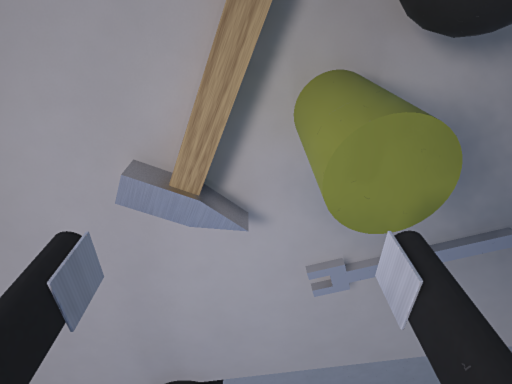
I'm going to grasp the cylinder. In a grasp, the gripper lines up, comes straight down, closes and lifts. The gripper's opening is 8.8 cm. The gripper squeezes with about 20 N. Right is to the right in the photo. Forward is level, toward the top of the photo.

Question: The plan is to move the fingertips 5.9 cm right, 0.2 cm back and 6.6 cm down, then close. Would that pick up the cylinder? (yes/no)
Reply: yes

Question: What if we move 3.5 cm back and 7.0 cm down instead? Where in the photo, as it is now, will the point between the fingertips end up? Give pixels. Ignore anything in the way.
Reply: [245, 216]

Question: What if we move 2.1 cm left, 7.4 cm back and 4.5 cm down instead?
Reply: [207, 299]

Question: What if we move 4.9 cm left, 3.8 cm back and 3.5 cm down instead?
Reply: [140, 266]

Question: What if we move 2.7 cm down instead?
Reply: [242, 206]
